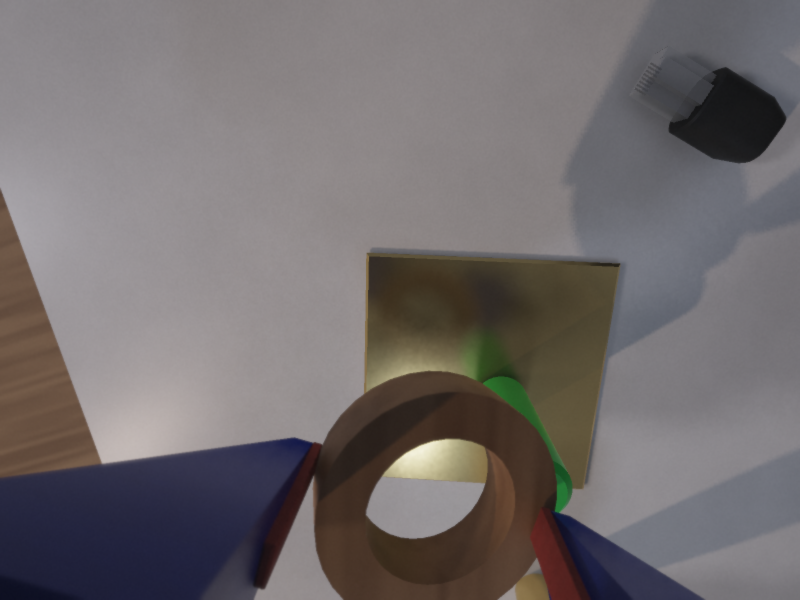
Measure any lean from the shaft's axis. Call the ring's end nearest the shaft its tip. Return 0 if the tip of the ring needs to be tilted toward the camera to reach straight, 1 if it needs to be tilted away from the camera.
0
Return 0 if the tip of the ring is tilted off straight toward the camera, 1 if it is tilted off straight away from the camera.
1
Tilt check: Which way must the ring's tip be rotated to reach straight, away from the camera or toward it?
The tip must be rotated 2.2° toward the camera.
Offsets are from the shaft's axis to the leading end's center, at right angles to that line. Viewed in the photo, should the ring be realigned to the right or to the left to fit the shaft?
Right
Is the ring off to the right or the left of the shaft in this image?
The left
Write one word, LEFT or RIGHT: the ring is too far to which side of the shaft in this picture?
LEFT
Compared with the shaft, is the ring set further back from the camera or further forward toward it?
Further forward
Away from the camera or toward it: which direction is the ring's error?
Toward the camera.
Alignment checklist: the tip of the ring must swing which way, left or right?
right
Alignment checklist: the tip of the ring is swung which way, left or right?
left
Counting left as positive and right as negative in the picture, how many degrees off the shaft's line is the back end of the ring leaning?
-16.2°
